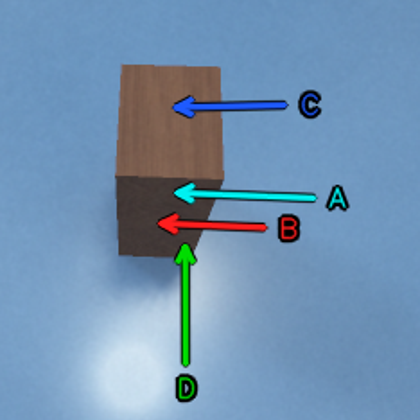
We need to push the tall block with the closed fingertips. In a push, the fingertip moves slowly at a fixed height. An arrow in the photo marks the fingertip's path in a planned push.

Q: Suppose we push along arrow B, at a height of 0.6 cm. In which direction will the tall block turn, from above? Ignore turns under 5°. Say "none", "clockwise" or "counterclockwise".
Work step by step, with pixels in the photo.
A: The push goes from (263, 227) to (161, 223).
In the photo, it goes mostly left.
The center of mass is at (161, 175). Projected to the push's height, it's at (156, 209).
The push's line passes below the center of mass.
Pushing left, below the center of mass, turns it clockwise.
Answer: clockwise
